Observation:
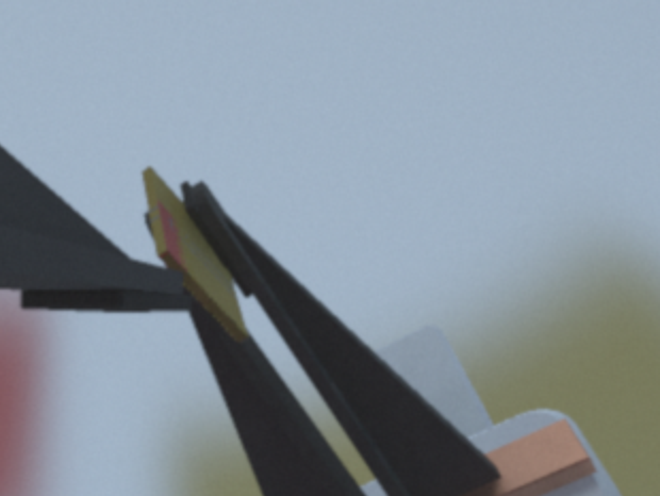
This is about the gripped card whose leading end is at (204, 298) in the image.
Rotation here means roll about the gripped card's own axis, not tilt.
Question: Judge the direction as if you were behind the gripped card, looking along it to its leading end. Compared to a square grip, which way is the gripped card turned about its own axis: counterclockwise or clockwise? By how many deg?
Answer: 7° clockwise
